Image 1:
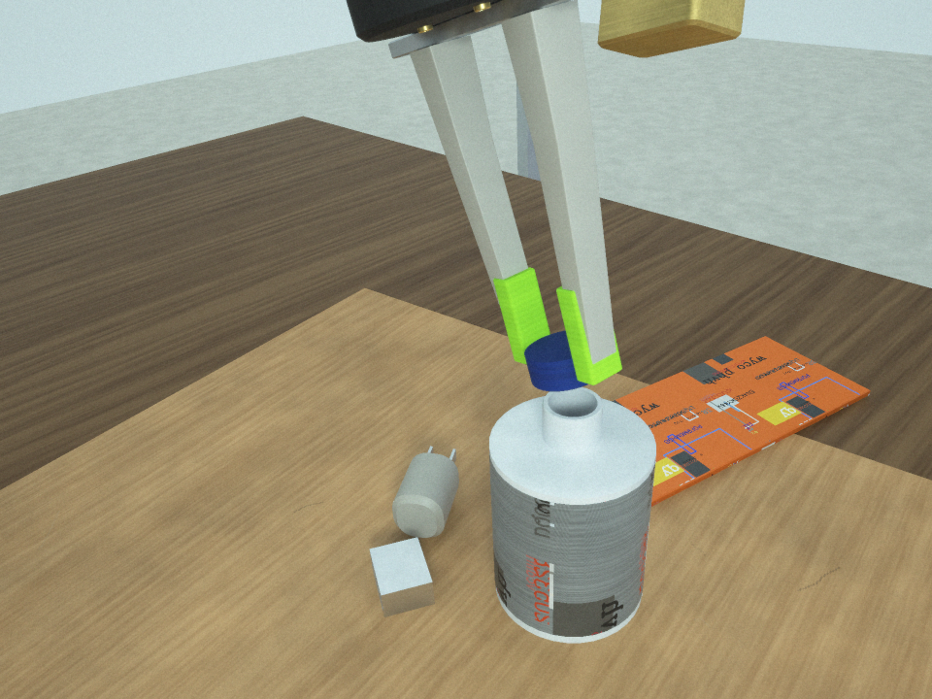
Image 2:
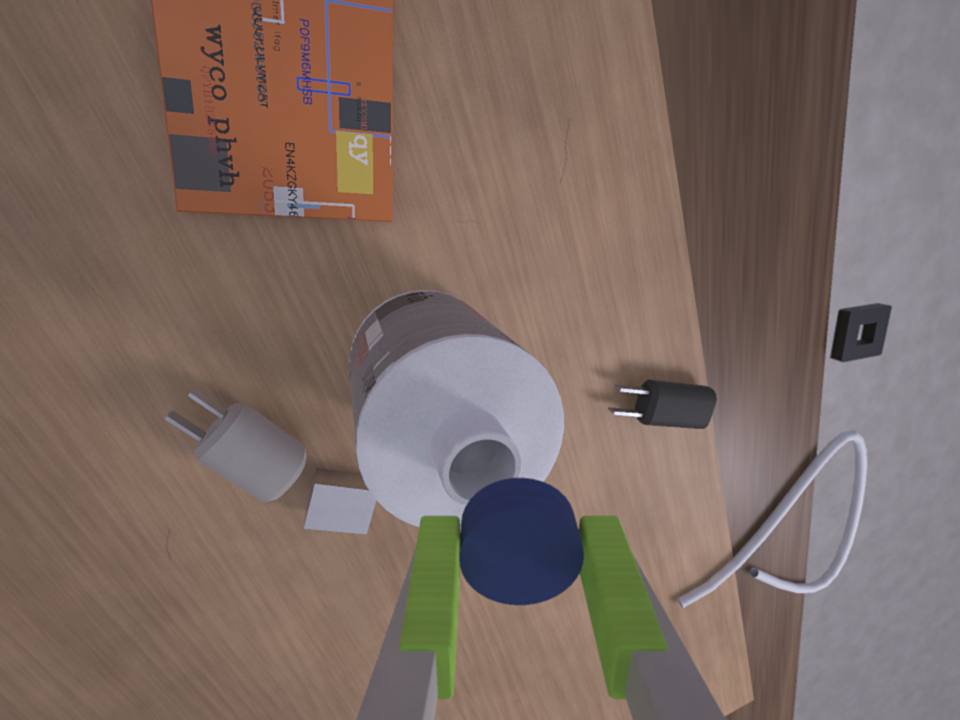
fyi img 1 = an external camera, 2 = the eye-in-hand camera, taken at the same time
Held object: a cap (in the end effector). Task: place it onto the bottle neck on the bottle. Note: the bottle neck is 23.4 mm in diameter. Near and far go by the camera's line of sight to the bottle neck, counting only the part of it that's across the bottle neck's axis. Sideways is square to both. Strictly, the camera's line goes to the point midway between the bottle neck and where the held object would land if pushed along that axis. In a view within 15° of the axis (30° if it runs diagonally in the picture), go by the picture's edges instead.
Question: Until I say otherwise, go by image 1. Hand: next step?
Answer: Tilt the cap's rear end 14° right and 9° towards the camera, pivoting on its leading end. Move the cap 2 mm right and 7 mm away from the camera. Then slide it straight on.
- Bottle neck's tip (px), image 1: [572, 402]
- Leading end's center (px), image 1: [569, 373]
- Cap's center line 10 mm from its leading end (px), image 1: [563, 349]
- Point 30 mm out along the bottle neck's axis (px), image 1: [574, 335]
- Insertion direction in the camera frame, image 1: [0.05, 0.85, 0.52]
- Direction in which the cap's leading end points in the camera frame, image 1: [0.26, 0.90, 0.34]
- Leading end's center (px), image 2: [517, 524]
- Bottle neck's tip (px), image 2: [482, 470]
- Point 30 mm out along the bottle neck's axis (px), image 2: [519, 539]
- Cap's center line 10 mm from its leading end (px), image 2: [520, 553]
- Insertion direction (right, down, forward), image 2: [-0.27, -0.30, 0.91]
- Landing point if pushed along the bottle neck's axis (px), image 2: [496, 486]
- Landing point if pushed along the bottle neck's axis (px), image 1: [568, 412]

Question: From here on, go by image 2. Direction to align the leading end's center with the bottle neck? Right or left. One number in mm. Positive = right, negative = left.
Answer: -1

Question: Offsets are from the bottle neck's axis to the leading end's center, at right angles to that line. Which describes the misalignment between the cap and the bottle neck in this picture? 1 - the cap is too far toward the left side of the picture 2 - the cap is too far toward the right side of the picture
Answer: 2

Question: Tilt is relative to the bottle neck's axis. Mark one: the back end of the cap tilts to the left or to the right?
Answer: left

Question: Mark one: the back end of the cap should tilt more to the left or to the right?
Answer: right
